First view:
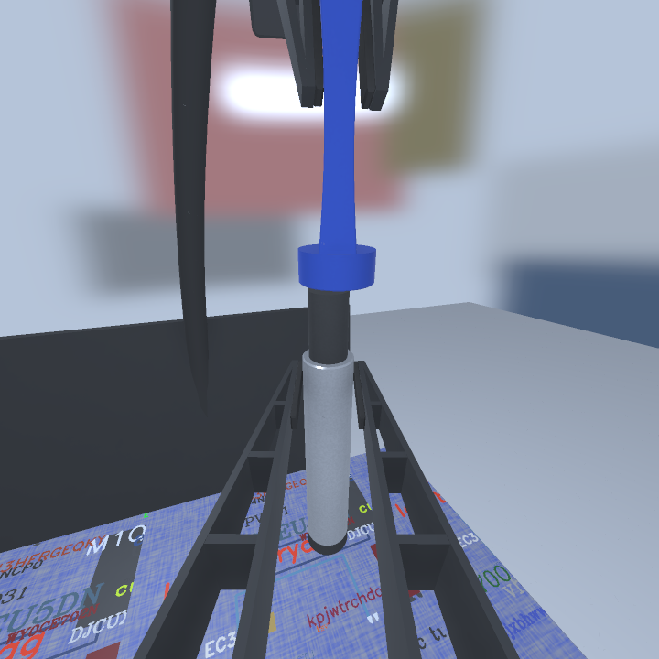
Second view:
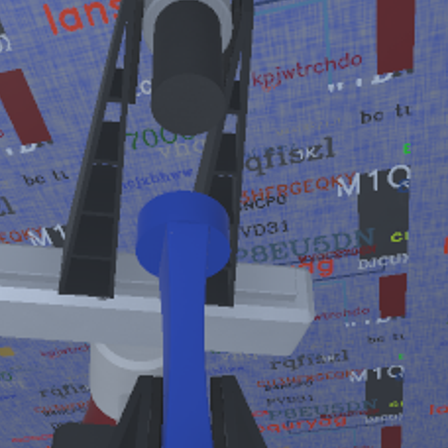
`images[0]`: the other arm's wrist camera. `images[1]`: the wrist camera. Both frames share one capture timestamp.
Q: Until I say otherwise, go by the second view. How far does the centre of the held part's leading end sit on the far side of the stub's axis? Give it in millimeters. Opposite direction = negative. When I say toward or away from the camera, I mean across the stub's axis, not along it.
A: +25.8

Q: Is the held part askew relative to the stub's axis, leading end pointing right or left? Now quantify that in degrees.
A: 0 deg

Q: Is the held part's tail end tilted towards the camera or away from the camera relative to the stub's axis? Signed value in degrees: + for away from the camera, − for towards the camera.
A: 0

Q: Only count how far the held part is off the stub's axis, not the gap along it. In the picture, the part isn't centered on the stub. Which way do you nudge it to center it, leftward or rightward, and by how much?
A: Rightward, 1.2 mm
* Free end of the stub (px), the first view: [328, 289]
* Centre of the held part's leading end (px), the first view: [336, 281]
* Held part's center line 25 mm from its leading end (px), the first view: [337, 184]
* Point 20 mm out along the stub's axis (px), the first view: [328, 233]
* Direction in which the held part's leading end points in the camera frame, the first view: [-0.01, 0.92, 0.38]
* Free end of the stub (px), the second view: [188, 106]
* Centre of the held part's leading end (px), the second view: [183, 222]
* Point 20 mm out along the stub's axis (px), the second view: [188, 172]
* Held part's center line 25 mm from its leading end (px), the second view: [183, 309]
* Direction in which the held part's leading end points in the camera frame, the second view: [0.01, -0.81, 0.58]
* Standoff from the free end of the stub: 9.2 mm
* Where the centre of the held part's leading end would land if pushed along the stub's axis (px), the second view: [182, 194]
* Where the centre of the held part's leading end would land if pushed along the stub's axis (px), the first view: [336, 312]
